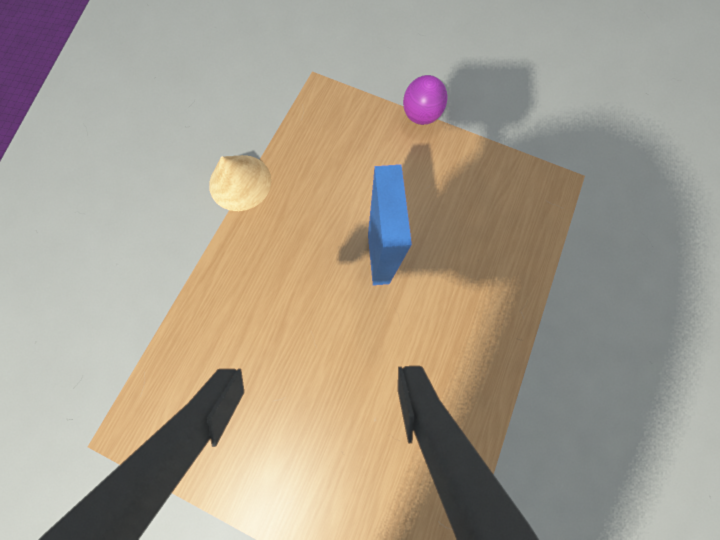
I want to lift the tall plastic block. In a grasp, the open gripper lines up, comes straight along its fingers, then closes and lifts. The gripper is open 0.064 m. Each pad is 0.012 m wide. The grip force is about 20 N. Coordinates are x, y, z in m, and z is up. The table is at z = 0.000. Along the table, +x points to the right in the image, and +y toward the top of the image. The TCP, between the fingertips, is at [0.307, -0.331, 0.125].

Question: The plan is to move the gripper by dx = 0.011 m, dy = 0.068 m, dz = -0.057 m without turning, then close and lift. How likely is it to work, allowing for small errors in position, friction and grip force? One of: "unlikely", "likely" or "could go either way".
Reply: could go either way

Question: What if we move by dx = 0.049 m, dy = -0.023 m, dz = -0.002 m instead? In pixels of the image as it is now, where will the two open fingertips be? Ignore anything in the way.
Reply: [361, 439] and [519, 436]

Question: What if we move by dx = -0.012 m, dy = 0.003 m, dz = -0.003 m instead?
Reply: [218, 370] and [368, 368]

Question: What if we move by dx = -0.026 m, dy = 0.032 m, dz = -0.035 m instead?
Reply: [223, 311] and [340, 309]

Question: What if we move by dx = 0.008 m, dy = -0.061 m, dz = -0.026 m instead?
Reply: [271, 514] and [412, 512]

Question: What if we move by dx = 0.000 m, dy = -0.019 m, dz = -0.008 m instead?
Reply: [246, 424] and [396, 421]

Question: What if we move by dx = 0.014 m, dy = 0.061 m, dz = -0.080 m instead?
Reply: [311, 276] and [400, 275]

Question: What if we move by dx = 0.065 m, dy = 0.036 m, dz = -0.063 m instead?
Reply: [385, 308] and [484, 307]

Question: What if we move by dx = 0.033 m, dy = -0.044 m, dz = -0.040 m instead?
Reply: [328, 460] and [453, 458]
